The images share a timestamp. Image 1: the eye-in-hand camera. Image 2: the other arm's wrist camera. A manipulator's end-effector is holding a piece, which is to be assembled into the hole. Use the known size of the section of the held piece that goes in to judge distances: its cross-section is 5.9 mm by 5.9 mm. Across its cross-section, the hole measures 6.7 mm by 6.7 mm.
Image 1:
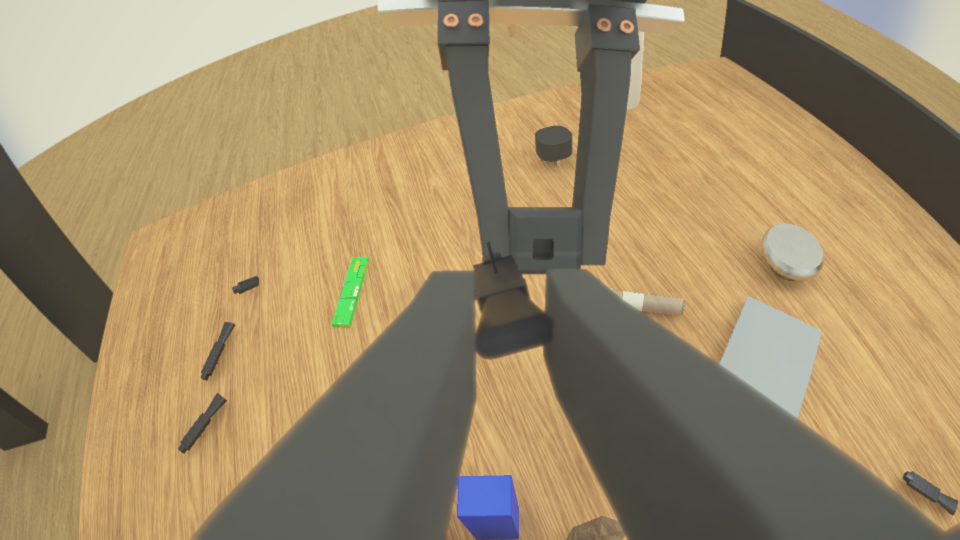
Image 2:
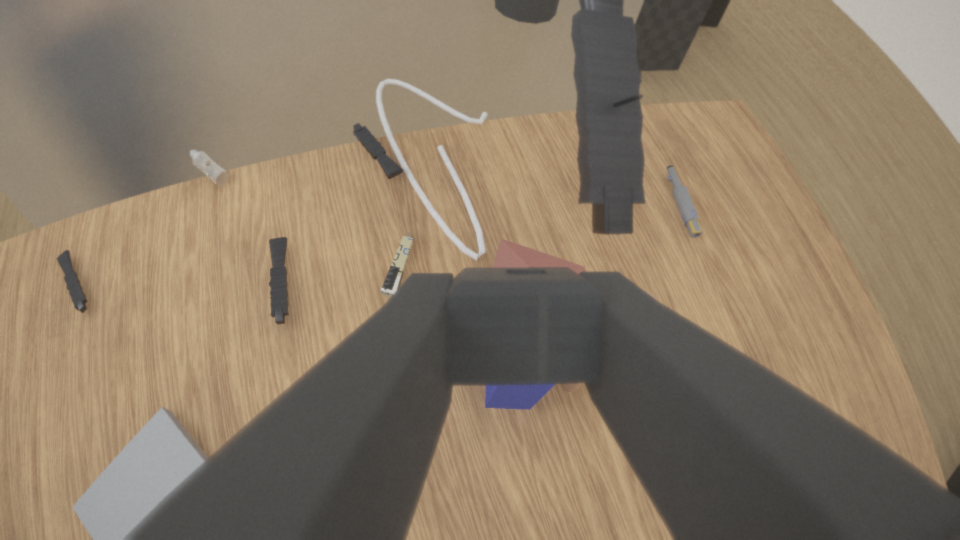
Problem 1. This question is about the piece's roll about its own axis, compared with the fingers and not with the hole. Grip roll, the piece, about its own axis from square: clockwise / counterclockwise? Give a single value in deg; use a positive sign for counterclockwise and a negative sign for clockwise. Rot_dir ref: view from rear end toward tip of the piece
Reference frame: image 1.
14
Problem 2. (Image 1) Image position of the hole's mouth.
x=543, y=249
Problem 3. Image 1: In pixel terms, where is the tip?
x=493, y=263
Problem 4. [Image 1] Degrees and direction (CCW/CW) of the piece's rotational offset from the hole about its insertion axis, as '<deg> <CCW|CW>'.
14 CCW
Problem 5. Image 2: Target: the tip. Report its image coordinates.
x=612, y=233
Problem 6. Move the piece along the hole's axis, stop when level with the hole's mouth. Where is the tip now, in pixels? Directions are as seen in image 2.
x=611, y=268
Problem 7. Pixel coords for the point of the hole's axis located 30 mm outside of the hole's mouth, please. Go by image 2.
x=524, y=98
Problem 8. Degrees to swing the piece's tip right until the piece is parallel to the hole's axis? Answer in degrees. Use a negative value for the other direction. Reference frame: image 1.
1
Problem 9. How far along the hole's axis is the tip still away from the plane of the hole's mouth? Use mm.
6.4 mm
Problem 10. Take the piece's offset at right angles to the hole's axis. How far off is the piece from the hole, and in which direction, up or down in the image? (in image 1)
3.1 mm down
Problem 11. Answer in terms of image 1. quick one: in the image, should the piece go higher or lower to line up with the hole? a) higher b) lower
a
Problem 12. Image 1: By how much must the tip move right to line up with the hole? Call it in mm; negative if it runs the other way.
16.0
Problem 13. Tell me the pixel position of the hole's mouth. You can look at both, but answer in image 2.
x=526, y=271
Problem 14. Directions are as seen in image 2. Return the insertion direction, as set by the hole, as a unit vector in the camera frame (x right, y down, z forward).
[0.01, 0.99, 0.12]
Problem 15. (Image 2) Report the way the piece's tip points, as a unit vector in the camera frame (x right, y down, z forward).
[0.02, 0.99, 0.13]
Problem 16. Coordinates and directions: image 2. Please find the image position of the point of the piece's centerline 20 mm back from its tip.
x=609, y=123
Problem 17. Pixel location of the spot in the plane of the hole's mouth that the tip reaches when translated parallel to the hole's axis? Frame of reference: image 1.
x=492, y=259
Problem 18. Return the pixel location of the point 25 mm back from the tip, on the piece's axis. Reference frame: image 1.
x=499, y=282
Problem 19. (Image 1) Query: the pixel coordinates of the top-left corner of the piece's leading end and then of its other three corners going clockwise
x=481, y=256, x=500, y=251, x=505, y=270, x=486, y=275
